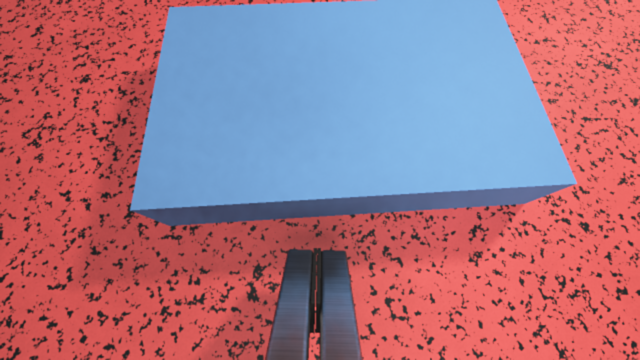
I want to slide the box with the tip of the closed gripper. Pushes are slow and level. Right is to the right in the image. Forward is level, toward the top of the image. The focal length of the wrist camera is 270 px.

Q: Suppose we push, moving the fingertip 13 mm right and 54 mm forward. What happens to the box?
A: It slides along with almost no turn.

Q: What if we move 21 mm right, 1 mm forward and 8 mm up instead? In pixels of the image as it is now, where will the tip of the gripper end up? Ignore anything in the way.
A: (371, 256)

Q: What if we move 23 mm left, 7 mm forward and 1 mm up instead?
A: (259, 242)
